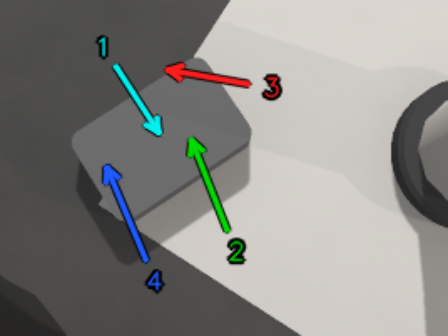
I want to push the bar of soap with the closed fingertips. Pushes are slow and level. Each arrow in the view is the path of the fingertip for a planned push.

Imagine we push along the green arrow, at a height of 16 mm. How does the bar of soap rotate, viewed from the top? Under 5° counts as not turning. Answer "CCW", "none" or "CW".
CCW
